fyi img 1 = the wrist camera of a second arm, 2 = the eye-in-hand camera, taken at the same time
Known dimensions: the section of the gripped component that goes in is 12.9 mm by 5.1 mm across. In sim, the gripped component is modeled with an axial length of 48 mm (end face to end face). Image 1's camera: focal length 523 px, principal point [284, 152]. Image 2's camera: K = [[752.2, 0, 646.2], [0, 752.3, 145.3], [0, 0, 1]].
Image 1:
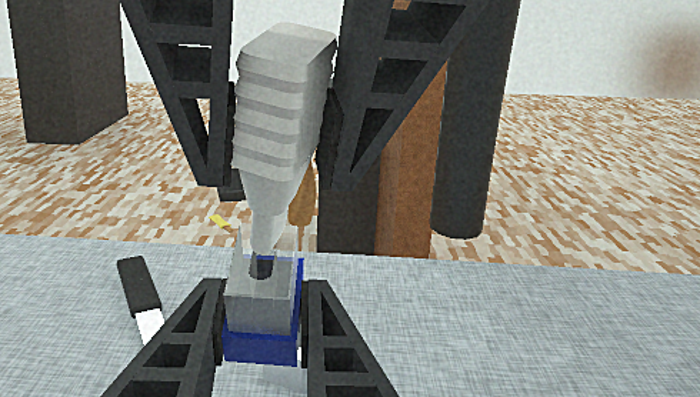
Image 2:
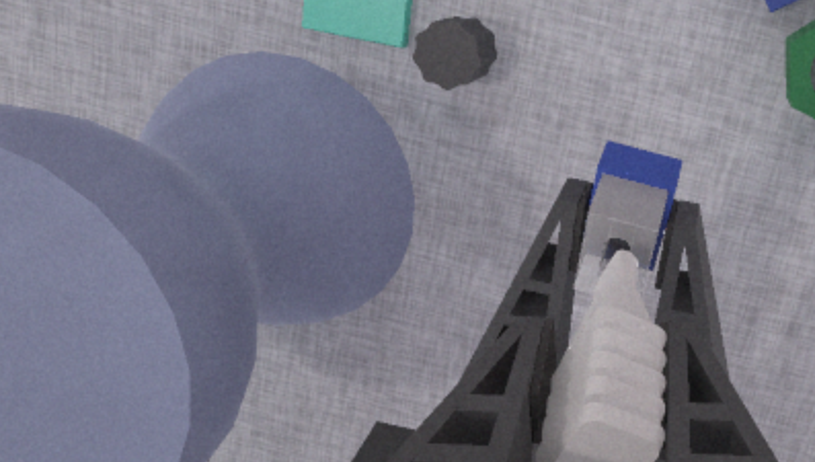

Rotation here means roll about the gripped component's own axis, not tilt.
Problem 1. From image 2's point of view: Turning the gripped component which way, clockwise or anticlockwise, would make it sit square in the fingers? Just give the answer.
anticlockwise
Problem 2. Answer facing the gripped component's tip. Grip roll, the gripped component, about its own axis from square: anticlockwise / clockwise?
anticlockwise
